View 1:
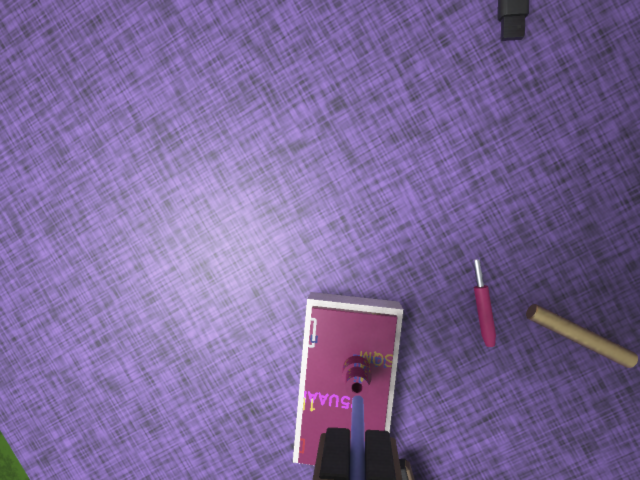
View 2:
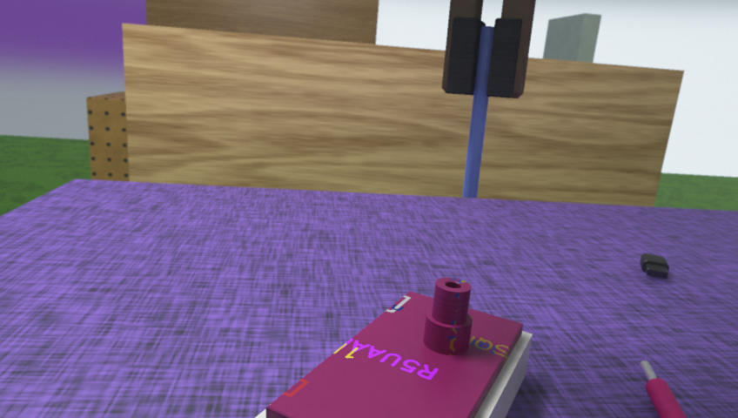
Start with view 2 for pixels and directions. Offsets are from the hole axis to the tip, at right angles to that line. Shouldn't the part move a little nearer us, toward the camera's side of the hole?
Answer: Yes

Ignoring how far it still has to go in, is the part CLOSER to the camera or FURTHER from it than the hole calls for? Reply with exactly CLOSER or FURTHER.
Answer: FURTHER

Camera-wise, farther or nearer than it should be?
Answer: Farther

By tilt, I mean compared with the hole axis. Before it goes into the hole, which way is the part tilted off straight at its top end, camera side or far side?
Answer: Far side

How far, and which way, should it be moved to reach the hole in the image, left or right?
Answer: 1.7 mm left

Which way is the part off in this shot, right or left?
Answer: It's off to the right.
